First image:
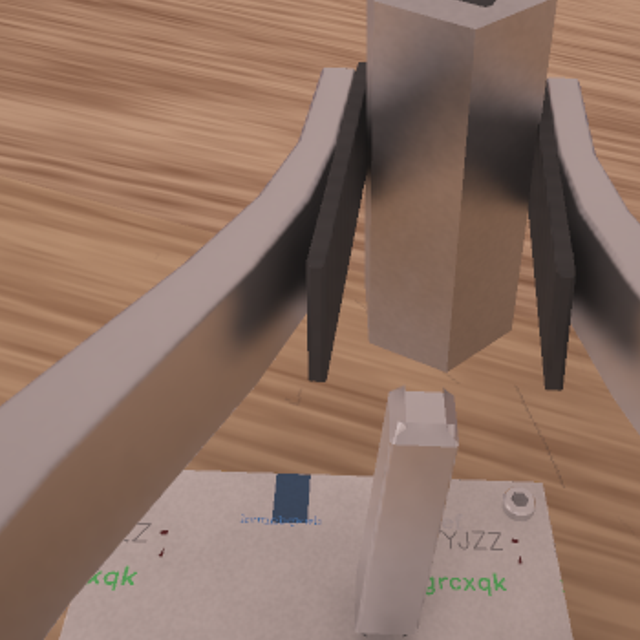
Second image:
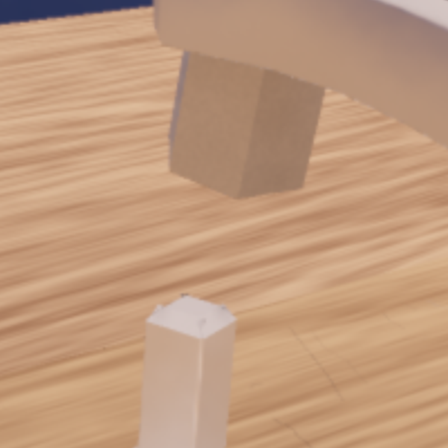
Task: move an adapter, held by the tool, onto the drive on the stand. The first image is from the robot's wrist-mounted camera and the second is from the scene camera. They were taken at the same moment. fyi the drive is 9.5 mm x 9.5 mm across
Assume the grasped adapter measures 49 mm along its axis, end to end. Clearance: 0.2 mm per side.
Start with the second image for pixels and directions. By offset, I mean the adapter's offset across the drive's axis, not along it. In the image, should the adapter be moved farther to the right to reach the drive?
No
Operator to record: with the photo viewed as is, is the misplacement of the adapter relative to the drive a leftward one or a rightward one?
Rightward
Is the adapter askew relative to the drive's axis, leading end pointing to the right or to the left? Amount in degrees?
Left, 6°
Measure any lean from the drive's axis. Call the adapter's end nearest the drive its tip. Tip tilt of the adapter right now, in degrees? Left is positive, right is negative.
+6°
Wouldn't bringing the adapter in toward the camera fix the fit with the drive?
No
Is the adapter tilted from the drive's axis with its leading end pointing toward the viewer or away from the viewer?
Away
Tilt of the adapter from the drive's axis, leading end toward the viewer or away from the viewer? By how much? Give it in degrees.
Away, 11°
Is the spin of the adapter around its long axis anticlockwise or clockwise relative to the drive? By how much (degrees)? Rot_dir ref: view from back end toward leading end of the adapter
Clockwise, 26°
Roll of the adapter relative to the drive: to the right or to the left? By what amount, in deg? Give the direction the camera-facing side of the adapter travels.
Left, 26°
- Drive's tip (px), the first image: (425, 407)
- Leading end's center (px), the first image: (436, 304)
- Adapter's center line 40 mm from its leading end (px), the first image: (454, 42)
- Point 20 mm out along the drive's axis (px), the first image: (448, 290)
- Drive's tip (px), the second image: (192, 306)
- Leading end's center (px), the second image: (233, 162)
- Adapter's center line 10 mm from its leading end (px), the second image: (247, 94)
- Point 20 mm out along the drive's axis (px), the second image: (202, 169)
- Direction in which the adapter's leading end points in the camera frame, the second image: [-0.10, 0.86, 0.50]
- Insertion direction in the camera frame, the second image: [-0.03, 0.95, 0.31]
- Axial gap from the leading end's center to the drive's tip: 23 mm
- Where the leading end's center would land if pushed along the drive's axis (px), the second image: (220, 323)
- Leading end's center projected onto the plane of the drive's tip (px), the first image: (409, 441)
